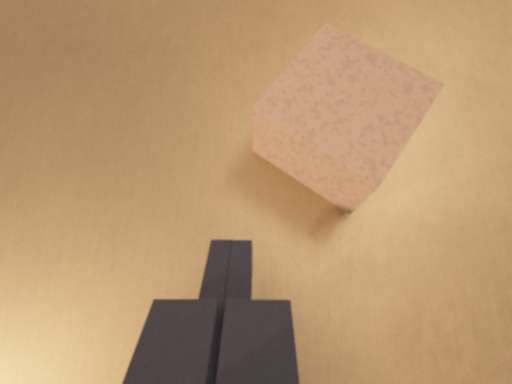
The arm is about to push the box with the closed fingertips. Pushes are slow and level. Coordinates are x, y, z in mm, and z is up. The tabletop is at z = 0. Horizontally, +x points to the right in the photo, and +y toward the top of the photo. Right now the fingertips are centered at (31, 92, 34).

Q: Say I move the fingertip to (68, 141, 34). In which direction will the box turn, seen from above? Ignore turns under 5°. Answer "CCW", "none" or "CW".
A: none

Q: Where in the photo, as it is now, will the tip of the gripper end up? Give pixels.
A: (321, 136)

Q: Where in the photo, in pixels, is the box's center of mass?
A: (338, 121)

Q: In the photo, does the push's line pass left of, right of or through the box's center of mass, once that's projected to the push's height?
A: Through it

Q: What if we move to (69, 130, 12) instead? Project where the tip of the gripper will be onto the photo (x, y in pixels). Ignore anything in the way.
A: (315, 179)

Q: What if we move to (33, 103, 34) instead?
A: (237, 223)

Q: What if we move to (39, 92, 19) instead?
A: (255, 258)

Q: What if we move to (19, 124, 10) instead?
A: (213, 194)

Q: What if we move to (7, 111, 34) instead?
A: (173, 205)

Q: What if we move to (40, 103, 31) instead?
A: (257, 224)

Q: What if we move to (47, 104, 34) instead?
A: (273, 220)
